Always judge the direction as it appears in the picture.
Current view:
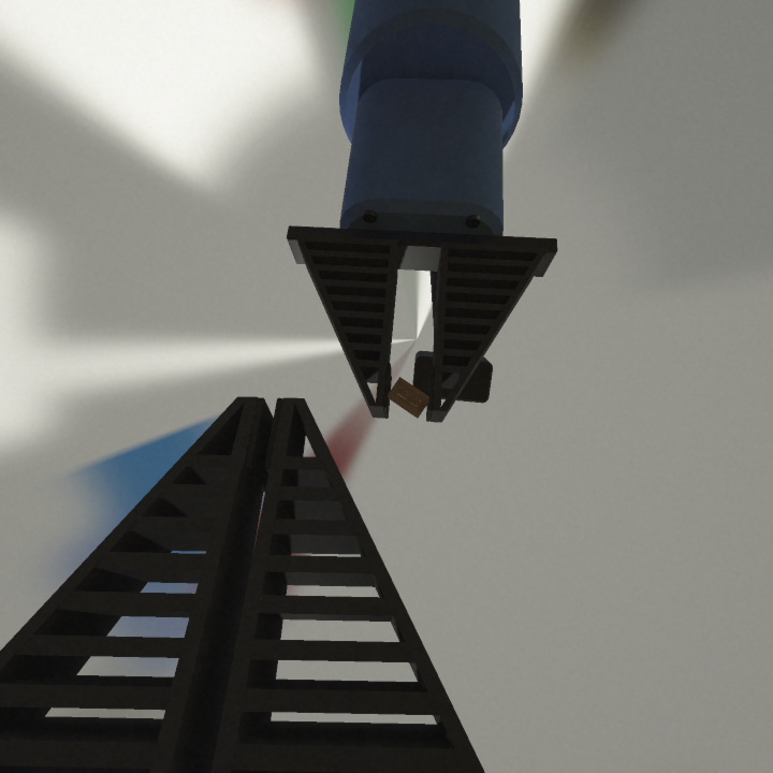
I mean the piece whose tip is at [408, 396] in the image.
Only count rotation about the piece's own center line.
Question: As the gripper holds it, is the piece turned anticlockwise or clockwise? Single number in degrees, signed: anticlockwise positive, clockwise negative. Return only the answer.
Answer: -30
